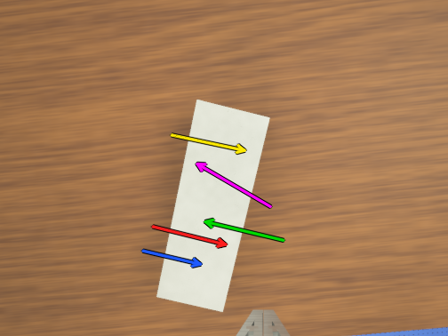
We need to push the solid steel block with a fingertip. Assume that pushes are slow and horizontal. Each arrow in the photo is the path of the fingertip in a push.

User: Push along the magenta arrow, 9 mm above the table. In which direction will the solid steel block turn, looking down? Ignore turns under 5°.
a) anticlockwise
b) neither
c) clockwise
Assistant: a
